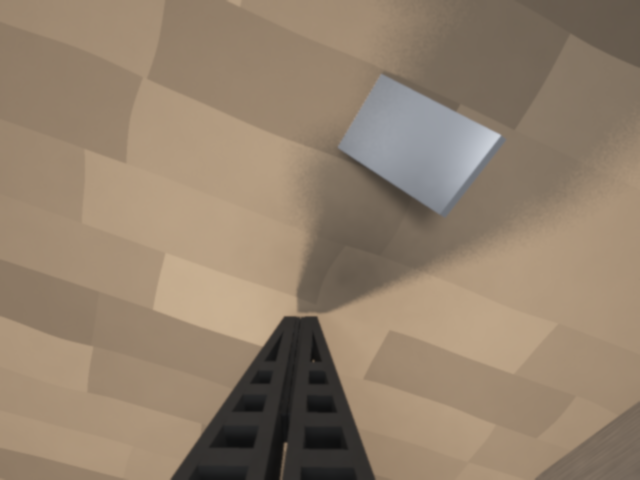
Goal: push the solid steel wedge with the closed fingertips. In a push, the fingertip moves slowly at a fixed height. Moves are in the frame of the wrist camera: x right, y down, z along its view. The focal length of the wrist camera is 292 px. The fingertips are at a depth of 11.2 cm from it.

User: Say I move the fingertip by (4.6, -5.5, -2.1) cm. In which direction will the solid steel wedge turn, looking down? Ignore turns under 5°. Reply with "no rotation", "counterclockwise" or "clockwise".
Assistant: counterclockwise
